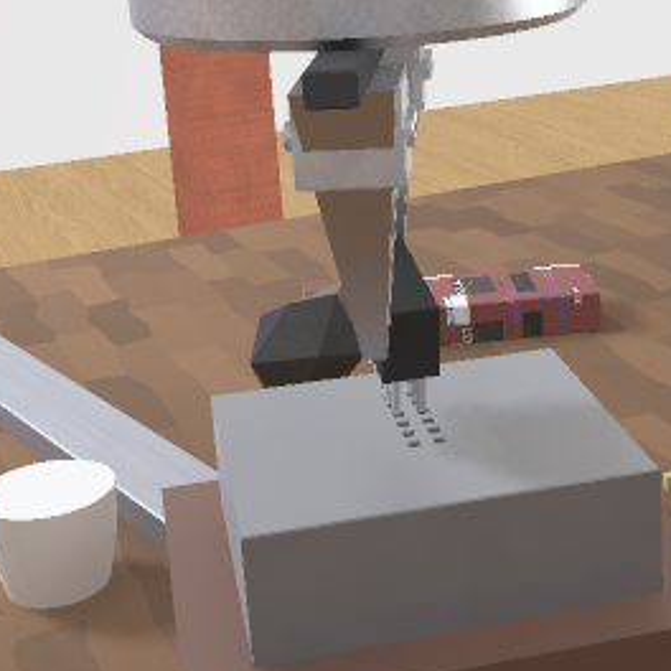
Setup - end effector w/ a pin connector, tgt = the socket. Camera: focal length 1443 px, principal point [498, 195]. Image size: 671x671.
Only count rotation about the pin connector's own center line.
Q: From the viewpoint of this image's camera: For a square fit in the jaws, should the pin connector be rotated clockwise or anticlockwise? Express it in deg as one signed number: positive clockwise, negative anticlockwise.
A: 16.7
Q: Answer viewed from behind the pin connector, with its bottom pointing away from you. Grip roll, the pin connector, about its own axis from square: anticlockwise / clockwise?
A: Anticlockwise
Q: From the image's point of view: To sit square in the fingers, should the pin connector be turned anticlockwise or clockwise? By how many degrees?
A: Clockwise, 16.7 degrees
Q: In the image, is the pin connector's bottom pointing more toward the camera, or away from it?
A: Away
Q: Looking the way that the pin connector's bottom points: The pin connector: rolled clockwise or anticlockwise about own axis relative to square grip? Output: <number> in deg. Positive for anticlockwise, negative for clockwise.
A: 16.7
